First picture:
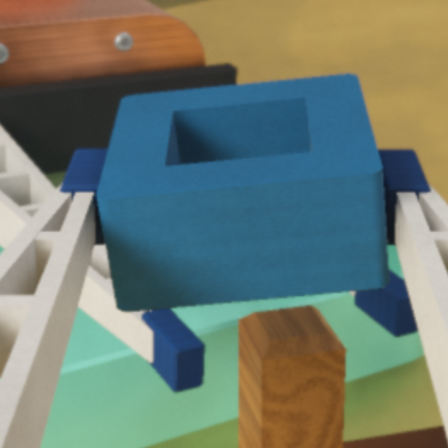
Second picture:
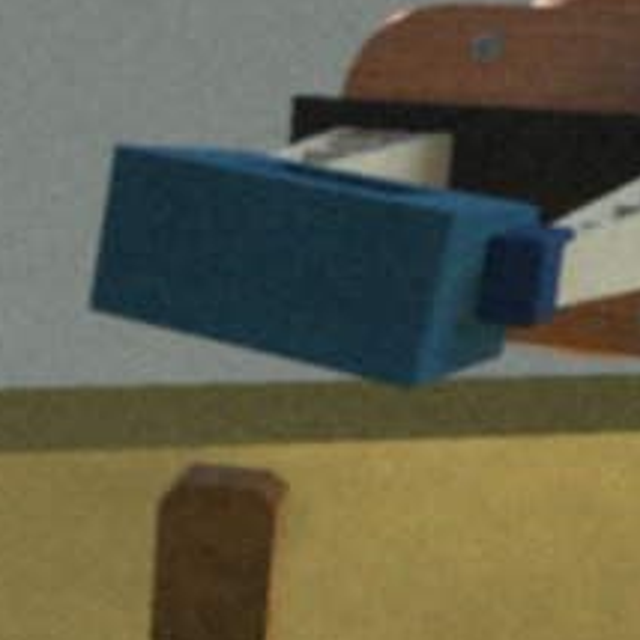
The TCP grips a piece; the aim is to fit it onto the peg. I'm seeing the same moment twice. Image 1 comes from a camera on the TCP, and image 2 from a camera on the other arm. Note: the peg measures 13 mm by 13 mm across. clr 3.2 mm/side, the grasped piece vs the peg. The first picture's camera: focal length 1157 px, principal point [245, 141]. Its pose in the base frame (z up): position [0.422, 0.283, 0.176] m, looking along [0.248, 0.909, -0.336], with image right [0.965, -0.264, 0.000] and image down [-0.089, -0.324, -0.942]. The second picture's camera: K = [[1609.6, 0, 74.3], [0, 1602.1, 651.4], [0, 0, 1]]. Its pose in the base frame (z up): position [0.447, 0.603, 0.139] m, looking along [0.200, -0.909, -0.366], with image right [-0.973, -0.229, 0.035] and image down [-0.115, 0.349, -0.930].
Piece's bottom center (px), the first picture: [251, 236]
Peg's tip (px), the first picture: [291, 321]
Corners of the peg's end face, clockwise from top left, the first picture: [254, 311], [310, 304], [329, 332], [271, 340]
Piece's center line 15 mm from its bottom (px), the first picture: [240, 140]
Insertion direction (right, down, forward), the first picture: [0.00, 0.94, 0.34]
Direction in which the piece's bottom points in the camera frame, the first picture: [0.11, 0.91, 0.39]
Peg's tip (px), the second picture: [226, 475]
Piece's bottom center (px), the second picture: [303, 334]
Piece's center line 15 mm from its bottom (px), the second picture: [333, 192]
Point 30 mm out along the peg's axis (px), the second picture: [246, 197]
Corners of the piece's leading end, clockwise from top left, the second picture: [81, 309], [218, 290], [504, 357], [411, 391]
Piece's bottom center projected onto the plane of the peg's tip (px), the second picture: [290, 476]
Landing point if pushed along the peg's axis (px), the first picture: [251, 335]
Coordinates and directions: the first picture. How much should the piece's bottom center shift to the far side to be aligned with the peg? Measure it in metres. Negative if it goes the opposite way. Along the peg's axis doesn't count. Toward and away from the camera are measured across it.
0.0042
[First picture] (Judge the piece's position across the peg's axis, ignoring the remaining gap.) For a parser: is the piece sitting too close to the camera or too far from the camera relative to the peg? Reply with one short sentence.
It is too close to the camera.
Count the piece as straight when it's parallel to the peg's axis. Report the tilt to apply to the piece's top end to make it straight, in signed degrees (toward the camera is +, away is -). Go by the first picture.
-3.9°
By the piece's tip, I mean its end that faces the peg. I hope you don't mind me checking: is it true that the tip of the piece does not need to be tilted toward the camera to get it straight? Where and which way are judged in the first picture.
No
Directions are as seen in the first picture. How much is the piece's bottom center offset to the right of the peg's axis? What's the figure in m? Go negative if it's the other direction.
-0.0059
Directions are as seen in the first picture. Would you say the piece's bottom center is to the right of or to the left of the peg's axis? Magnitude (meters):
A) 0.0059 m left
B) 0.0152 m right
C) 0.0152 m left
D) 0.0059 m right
A
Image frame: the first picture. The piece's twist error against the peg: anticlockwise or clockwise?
The twist error is clockwise.
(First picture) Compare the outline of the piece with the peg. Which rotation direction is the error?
Clockwise
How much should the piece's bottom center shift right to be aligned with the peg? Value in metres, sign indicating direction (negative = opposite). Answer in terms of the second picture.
-0.0071
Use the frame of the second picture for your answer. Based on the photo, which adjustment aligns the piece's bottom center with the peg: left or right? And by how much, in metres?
Left, 0.0071 m
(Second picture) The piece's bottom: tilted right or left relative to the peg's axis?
Left
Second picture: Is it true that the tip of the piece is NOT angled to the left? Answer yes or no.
no
